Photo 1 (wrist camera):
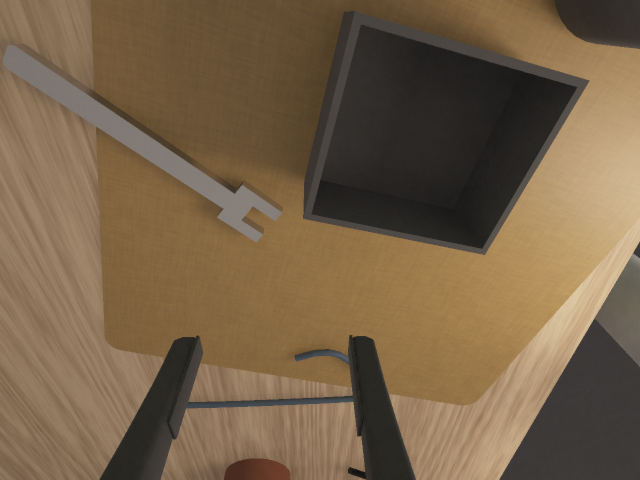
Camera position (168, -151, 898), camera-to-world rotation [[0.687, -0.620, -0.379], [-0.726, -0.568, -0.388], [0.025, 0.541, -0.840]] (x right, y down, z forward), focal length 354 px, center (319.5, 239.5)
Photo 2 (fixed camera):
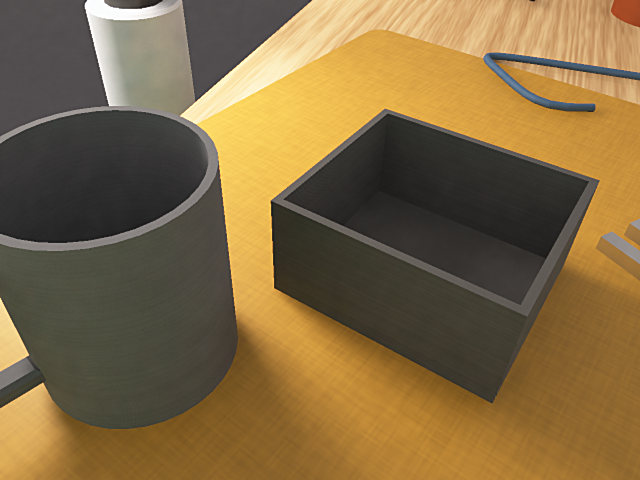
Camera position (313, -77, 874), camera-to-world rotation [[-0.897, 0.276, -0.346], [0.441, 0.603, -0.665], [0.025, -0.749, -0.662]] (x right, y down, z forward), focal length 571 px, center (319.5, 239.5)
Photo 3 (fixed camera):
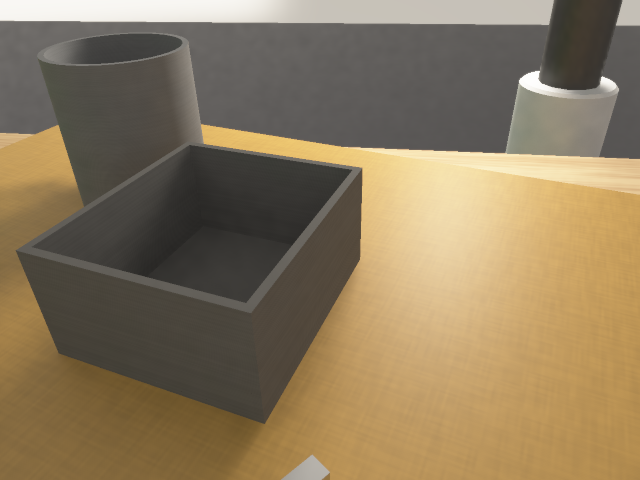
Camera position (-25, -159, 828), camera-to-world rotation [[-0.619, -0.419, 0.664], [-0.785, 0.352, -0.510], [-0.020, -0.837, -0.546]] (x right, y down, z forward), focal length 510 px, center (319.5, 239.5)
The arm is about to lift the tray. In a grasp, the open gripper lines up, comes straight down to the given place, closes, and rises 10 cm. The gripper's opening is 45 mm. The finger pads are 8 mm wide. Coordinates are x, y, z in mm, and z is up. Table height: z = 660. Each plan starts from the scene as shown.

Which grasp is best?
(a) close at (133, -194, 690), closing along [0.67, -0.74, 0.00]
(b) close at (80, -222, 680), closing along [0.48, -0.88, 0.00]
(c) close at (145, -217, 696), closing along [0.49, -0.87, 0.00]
(a)

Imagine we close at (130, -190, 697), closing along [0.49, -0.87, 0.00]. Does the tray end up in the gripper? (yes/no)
yes

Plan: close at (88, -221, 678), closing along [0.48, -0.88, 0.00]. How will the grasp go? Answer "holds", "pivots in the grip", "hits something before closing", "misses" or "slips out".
hits something before closing

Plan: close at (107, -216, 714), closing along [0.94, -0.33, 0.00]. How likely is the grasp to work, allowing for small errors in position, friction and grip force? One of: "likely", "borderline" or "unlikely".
borderline
